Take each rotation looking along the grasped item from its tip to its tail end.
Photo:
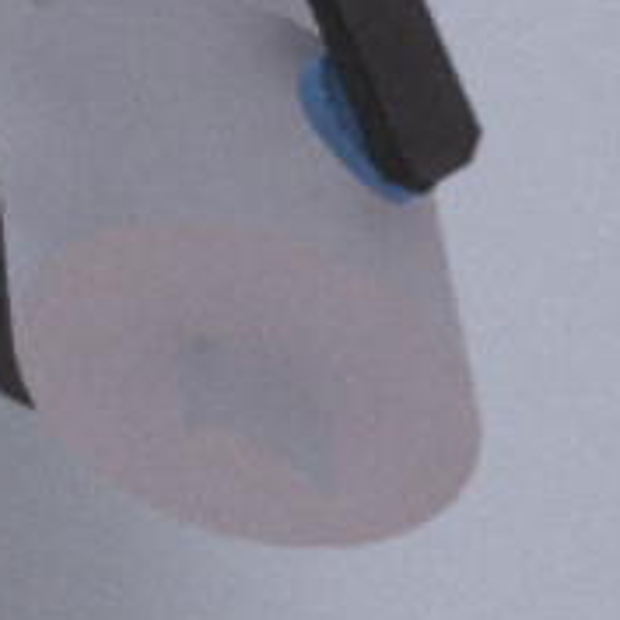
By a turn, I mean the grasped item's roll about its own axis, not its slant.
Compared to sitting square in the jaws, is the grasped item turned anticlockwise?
yes
